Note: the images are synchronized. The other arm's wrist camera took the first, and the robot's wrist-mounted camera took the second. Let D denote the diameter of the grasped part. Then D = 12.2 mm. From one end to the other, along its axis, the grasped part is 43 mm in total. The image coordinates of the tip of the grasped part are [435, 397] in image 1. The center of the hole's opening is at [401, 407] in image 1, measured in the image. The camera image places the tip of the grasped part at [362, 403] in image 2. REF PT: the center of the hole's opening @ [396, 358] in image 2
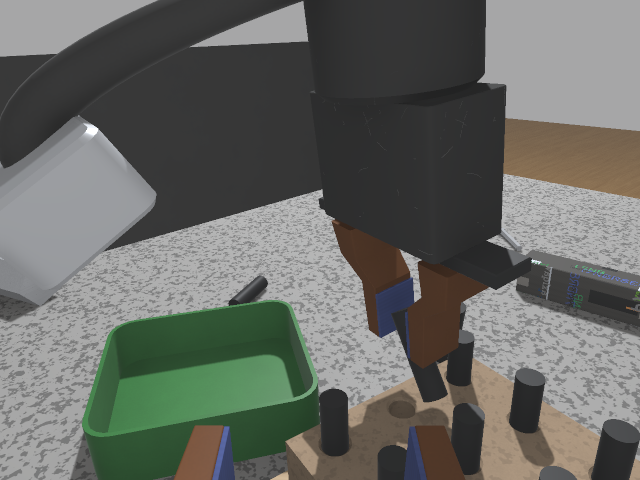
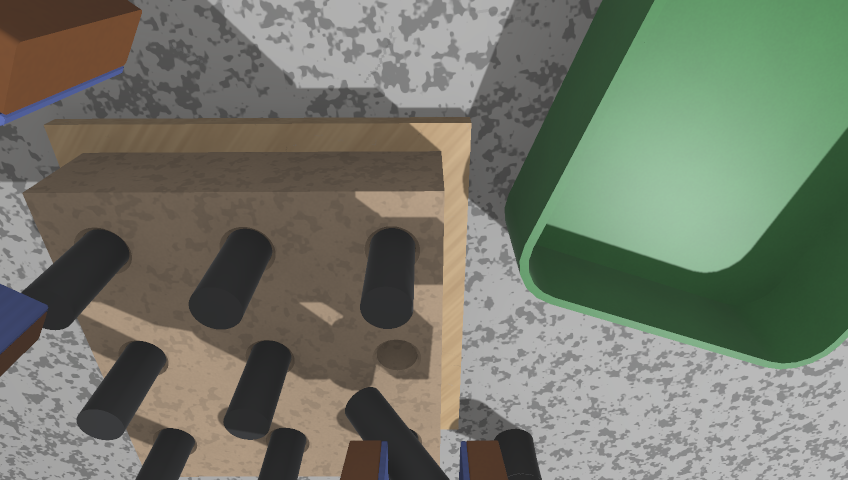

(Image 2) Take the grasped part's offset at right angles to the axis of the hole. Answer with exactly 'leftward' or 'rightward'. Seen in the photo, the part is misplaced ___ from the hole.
leftward
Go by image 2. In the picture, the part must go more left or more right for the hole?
More right
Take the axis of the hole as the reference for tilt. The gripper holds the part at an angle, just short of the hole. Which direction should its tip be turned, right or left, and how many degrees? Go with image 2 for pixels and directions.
Right, 34 degrees
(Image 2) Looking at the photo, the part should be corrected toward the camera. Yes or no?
Yes
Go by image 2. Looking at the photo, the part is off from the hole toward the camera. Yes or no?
No
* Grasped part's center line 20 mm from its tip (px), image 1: [420, 356]
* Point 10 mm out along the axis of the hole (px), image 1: [402, 390]
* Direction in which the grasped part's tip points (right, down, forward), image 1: [0.33, 0.93, -0.14]
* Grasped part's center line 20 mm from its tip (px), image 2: [397, 450]
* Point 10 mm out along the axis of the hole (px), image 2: [395, 382]
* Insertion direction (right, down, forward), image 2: [0.00, -0.51, 0.86]
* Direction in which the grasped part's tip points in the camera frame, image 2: [-0.57, -0.43, 0.70]
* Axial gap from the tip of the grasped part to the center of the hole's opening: 7.6 mm
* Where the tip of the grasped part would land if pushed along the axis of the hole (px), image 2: [365, 384]
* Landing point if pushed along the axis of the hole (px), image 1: [434, 410]
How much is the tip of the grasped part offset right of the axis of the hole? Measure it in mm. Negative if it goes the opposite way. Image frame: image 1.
15.3
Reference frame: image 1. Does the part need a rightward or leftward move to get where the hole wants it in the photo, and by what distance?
Leftward, 15.3 mm
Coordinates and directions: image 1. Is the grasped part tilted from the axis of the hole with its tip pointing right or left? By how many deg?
23 deg right
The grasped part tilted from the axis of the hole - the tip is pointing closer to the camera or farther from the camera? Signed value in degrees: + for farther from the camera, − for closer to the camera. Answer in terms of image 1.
-26
